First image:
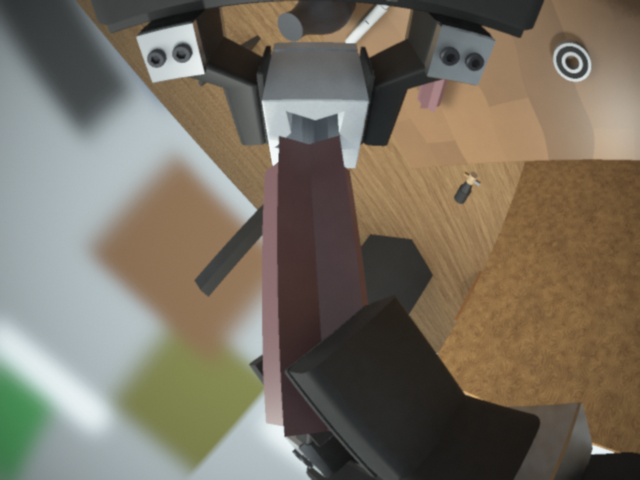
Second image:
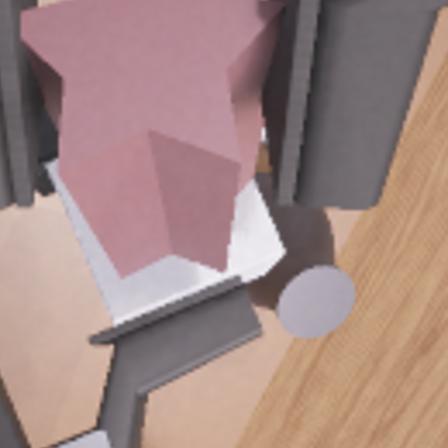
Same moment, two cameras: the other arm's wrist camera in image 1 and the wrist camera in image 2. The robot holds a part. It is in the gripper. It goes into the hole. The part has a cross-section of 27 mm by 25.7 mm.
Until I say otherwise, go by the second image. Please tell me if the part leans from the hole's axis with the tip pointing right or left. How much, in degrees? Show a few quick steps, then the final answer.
Tip at (170, 207)
50 mm back along its center line: (155, 116)
If it were straight, that would be at (173, 132)
The difference has a component of 18.5 px left
At about 8.92 px/mm, that's 18.5 / 8.92 = 2.1 mm
Its rear end leans asin(2.1 / 50) = 2° that way, so its tip points right
Answer: 2 deg right
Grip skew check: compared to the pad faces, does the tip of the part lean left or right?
right
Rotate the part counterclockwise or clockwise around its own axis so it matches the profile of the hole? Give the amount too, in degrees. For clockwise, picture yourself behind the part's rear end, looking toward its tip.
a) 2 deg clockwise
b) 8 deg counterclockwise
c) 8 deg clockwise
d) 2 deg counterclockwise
d
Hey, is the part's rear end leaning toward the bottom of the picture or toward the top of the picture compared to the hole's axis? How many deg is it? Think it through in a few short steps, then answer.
Tip at (170, 207)
50 mm back along its center line: (155, 116)
If it were straight, that would be at (173, 132)
The difference has a component of 16.4 px toward the top of the picture
At about 8.46 px/mm, that's 16.4 / 8.46 = 1.9 mm
Its rear end leans asin(1.9 / 50) = 2° that way, so its tip points toward the bottom of the picture
Answer: 2 deg up
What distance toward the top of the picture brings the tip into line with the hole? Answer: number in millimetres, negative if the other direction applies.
1.9
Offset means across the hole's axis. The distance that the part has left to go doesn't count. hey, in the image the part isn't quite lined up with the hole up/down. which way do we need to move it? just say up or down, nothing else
up
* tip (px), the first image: (308, 162)
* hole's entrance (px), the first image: (315, 138)
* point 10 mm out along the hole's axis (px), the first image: (315, 161)
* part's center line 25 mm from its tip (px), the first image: (312, 235)
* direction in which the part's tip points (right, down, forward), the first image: [-0.06, -0.90, 0.43]
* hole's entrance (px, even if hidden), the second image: (164, 206)
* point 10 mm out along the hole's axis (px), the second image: (164, 195)
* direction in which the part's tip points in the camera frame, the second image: [0.03, -0.06, 1.00]
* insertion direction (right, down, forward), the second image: [-0.01, -0.10, 0.99]
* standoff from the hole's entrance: 10.0 mm
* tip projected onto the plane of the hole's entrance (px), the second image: (170, 216)
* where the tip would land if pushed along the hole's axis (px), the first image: (308, 138)
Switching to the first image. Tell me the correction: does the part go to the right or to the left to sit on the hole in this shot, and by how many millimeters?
To the right, 2.1 millimeters
